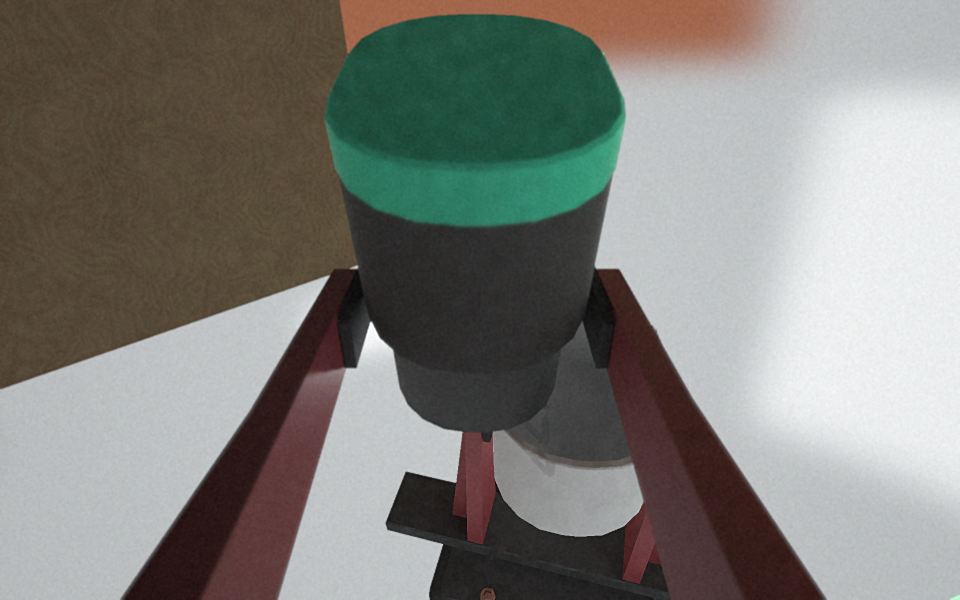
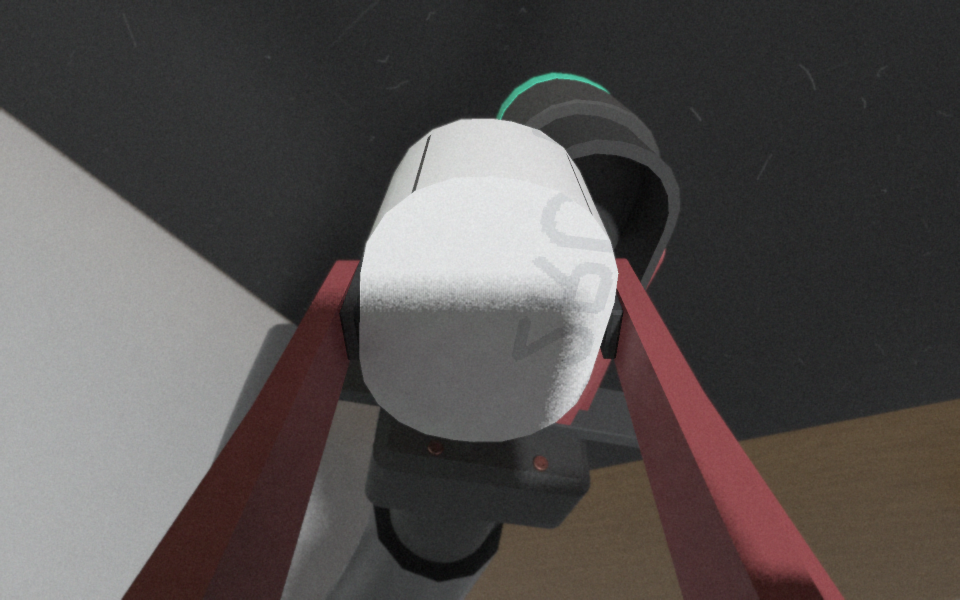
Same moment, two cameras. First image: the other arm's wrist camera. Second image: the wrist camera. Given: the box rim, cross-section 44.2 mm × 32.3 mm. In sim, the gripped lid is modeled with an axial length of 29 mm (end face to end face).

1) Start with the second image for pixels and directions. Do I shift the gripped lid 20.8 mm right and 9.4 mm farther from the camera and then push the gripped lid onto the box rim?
Not yet. Swing the gripped lid's tail end 2° right, pivoting on its leading end. Turn it 6° clockwise, as seen from its tail end. Then make that move, and guide it straight on.
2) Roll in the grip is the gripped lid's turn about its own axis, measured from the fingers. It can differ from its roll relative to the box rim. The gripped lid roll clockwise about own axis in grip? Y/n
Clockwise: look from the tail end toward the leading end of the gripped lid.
Yes
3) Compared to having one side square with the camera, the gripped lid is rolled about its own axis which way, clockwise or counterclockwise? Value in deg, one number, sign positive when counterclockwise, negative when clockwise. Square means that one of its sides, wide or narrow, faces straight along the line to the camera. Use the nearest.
-8
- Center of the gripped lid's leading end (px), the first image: (580, 366)
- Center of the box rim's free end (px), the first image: (477, 342)
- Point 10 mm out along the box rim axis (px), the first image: (477, 370)
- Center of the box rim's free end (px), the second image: (588, 245)
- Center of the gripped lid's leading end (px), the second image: (482, 245)
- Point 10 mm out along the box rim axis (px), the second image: (599, 268)
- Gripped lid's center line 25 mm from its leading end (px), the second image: (482, 317)
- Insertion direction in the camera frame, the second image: [-0.03, -0.52, 0.85]
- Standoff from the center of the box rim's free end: 5.0 mm
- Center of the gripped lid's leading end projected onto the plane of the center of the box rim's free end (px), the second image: (481, 235)
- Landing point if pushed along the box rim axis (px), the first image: (583, 351)
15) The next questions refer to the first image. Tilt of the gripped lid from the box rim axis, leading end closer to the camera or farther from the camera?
Farther
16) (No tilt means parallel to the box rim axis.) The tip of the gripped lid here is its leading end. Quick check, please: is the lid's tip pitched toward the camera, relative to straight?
No
